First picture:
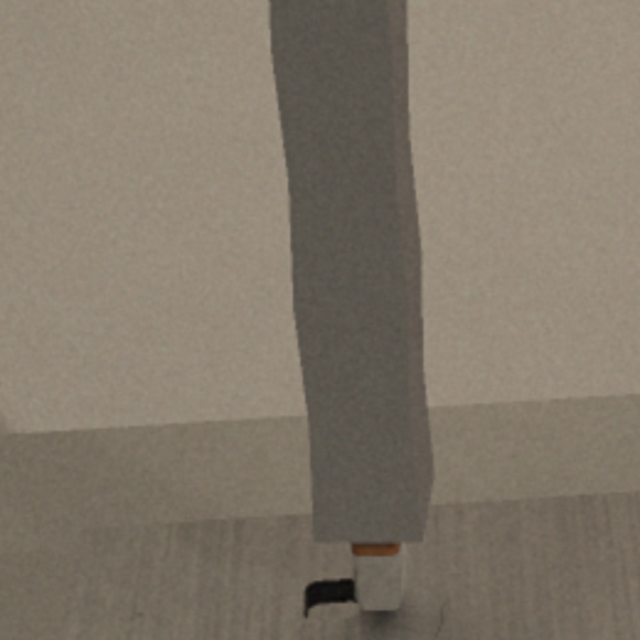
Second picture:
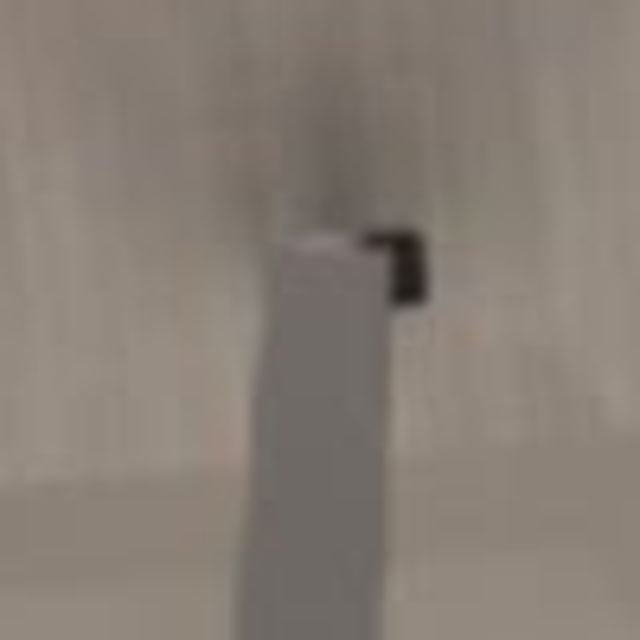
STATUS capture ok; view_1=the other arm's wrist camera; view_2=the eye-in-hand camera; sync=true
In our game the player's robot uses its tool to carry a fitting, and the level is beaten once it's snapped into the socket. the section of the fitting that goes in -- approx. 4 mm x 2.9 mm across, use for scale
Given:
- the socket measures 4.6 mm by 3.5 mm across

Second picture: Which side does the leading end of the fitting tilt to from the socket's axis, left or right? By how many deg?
1.2° right

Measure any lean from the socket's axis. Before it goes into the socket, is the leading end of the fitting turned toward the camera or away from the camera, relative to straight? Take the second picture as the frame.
toward

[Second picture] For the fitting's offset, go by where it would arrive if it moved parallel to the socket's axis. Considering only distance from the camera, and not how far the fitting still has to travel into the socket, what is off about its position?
It is too close to the camera

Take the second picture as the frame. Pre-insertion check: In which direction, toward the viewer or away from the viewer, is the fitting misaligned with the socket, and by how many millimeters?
Toward the viewer, 0.7 mm
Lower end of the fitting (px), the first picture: (382, 597)
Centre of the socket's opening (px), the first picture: (332, 599)
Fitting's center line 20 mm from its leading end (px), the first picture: (360, 301)
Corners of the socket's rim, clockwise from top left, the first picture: (305, 581), (360, 577), (359, 617), (302, 621)
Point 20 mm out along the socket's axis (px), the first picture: (298, 310)
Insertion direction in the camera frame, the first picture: [0.01, 0.84, 0.54]
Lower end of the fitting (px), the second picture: (331, 262)
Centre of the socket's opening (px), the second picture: (393, 269)
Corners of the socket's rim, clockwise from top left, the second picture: (355, 232), (423, 226), (431, 306), (364, 311)
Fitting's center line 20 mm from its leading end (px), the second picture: (319, 471)
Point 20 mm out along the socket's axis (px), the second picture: (395, 464)
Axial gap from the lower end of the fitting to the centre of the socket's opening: 0.5 mm
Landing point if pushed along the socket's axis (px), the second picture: (331, 257)
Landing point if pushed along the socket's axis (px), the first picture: (382, 604)
